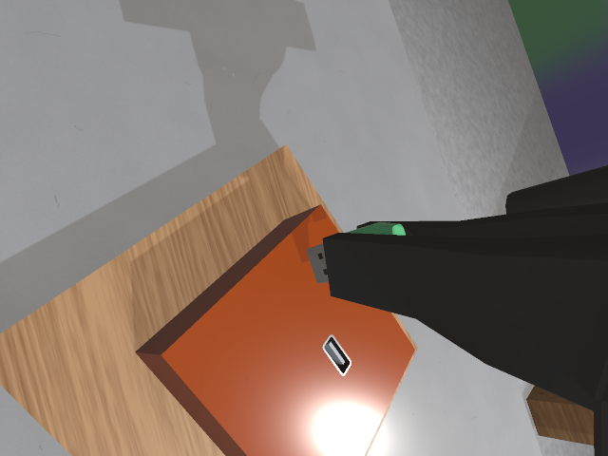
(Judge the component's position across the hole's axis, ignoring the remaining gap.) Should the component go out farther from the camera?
Yes
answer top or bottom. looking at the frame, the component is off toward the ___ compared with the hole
top
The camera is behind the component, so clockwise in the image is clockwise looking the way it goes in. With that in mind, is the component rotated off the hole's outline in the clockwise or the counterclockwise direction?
It's rotated off in the clockwise direction.
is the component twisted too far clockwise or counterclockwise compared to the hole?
clockwise
